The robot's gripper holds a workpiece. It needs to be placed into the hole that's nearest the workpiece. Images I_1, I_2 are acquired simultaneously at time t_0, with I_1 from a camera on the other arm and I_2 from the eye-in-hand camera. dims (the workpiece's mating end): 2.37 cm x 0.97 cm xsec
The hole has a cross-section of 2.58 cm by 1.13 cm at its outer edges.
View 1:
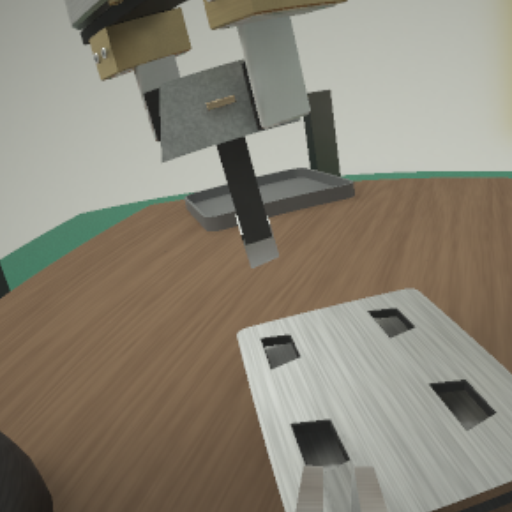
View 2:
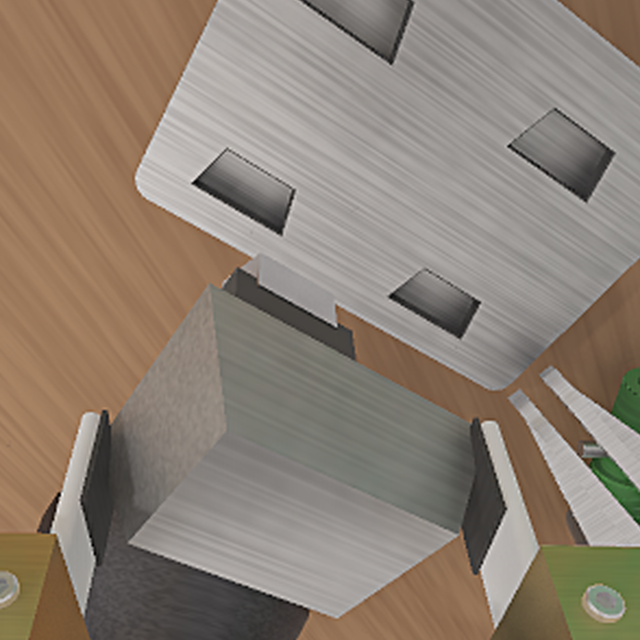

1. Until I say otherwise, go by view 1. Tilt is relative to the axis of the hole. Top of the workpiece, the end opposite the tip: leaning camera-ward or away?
Camera-ward

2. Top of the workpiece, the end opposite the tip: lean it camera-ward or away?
Away

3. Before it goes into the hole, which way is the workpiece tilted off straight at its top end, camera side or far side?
Camera side

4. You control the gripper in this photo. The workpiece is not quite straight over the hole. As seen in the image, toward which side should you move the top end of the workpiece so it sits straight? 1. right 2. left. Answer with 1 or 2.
1

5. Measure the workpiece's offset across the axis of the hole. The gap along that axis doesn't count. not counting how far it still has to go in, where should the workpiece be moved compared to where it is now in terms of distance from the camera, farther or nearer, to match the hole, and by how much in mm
farther, 10 mm

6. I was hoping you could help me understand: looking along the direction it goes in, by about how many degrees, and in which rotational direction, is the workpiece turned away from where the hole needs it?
2° clockwise

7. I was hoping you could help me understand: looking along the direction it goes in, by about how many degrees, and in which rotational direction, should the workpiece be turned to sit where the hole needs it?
2° counterclockwise
